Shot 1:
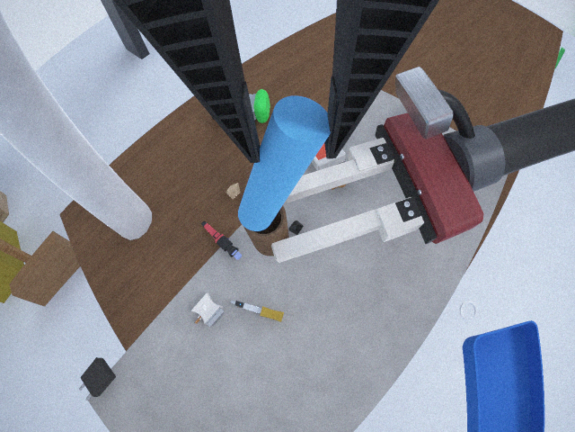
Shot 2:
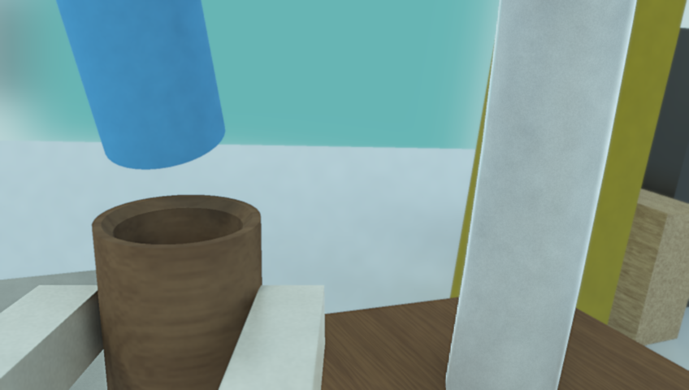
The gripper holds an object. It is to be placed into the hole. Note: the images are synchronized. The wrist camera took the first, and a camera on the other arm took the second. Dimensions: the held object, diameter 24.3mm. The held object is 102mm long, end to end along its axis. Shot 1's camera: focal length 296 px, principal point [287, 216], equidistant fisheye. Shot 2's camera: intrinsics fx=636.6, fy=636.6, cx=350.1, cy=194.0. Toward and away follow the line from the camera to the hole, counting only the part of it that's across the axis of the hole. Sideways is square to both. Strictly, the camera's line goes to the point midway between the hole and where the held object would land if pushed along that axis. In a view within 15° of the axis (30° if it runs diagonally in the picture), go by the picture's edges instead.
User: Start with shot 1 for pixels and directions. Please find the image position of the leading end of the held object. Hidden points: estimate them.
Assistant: [255, 214]

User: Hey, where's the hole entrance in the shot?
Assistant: [263, 216]

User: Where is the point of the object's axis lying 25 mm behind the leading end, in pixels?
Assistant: [262, 199]

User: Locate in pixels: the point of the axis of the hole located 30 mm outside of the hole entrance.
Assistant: [258, 199]

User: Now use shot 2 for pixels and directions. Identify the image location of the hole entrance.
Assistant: [178, 218]

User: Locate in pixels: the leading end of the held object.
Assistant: [165, 137]

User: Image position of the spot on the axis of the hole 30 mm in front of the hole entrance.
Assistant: [170, 69]

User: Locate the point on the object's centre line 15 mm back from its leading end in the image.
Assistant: [148, 69]

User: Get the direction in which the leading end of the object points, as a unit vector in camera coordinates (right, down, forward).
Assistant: [0.05, 0.82, 0.57]

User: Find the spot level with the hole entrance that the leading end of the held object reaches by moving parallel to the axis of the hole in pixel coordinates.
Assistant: [170, 210]

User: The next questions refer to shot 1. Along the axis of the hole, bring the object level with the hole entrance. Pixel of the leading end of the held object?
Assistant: [258, 222]

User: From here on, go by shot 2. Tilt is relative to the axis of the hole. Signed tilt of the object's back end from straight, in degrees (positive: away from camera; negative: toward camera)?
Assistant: -16°

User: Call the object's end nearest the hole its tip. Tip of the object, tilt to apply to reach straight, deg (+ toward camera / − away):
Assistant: 16°

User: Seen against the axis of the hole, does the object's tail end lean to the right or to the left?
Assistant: Left

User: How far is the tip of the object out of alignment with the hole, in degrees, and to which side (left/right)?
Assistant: 9 degrees, right

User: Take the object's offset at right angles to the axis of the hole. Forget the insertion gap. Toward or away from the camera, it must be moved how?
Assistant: Toward the camera

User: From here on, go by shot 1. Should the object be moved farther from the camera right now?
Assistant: Yes

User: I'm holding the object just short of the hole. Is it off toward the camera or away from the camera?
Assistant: It's off toward the camera.
